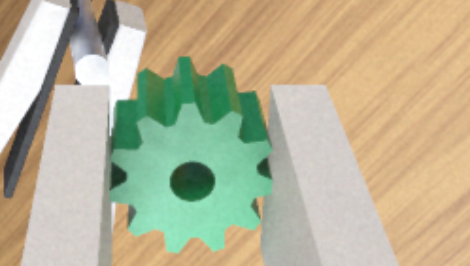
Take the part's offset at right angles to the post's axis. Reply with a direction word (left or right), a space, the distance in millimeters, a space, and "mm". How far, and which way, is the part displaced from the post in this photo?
right 10.0 mm
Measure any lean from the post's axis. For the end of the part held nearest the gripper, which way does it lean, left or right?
left
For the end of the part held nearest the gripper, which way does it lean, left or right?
left
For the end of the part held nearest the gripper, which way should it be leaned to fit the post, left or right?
right
